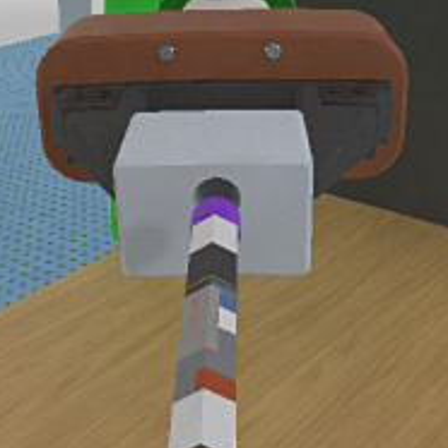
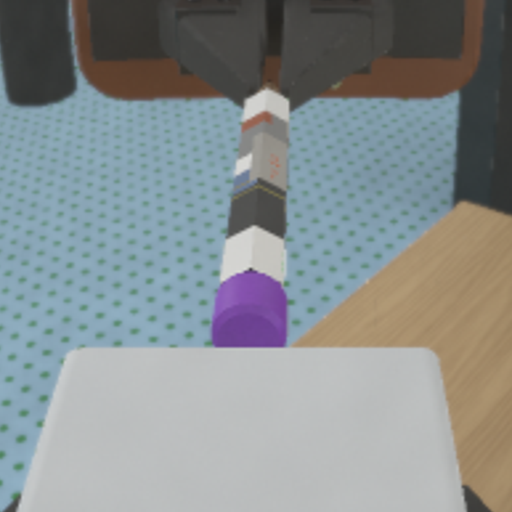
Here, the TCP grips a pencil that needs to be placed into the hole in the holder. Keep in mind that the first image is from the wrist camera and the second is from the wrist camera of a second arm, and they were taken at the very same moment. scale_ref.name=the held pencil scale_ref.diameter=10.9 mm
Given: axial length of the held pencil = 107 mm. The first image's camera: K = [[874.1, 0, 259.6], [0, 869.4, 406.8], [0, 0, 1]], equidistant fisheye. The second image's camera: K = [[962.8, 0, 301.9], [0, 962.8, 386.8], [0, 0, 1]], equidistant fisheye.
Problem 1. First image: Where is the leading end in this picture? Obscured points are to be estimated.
[216, 217]
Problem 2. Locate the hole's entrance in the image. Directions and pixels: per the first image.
[216, 199]
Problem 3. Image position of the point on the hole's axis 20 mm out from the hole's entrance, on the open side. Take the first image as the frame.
[214, 235]
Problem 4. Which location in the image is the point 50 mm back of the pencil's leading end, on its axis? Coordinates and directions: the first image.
[209, 333]
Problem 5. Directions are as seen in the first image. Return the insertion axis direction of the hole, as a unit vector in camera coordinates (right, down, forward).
[-0.02, -0.60, 0.80]
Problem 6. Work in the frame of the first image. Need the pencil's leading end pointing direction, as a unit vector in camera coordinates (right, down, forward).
[-0.02, -0.60, 0.80]
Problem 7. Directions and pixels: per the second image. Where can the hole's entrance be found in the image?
[246, 406]
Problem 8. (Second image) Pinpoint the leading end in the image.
[248, 339]
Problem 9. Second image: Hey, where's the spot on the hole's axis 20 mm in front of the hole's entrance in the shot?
[252, 321]
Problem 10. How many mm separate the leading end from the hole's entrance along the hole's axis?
13.4 mm
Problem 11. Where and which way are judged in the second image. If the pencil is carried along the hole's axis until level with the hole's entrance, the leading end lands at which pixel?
[243, 398]
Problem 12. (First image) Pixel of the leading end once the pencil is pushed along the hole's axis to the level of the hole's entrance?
[217, 194]
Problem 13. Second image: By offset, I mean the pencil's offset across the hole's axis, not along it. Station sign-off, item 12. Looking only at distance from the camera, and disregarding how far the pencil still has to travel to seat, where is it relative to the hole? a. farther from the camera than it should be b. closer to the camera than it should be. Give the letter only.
b
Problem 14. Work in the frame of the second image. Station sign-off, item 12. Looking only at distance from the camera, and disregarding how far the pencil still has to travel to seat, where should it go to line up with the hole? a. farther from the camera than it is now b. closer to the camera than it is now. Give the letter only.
a
